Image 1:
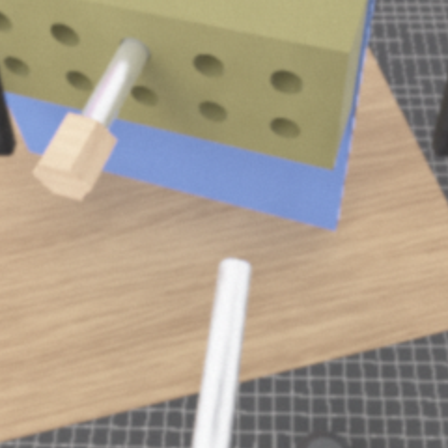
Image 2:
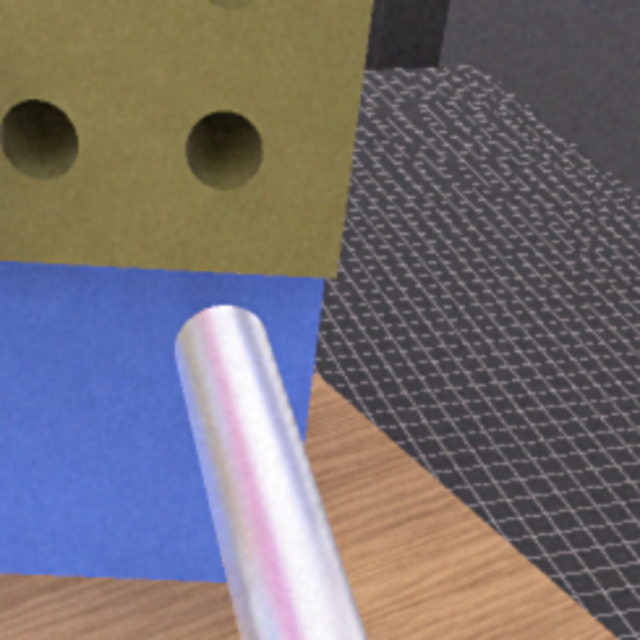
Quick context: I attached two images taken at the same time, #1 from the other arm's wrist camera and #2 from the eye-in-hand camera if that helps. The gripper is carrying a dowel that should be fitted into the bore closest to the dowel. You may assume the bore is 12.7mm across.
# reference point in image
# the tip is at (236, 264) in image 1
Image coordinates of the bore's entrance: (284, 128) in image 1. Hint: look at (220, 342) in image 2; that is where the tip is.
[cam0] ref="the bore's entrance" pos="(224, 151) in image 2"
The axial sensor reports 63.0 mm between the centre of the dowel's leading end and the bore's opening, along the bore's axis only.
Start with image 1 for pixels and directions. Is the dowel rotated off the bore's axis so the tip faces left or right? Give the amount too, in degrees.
Left, 11 degrees

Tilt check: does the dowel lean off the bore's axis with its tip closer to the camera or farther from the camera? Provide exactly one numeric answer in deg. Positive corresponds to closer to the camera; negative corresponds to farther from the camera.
2

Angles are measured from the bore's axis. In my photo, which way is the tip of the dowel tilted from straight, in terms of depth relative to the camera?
Toward the camera

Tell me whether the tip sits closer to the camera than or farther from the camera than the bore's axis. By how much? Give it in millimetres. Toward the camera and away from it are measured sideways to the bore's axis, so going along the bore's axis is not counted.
Closer, 2.4 mm

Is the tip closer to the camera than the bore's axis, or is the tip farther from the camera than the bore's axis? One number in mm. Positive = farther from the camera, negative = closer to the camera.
-2.4
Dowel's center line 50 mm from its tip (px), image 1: (214, 419)
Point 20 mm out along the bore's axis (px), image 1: (270, 168)
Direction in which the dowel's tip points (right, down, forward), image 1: [0.14, -0.82, 0.55]
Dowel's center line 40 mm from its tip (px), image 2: (288, 586)
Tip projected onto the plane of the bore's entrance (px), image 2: (225, 136)
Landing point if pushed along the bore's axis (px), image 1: (285, 124)

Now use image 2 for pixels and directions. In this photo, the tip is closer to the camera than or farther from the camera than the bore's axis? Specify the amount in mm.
Closer, 2.4 mm

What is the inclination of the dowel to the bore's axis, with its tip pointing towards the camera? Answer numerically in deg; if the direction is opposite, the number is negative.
4

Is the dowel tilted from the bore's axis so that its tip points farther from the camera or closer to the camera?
Closer
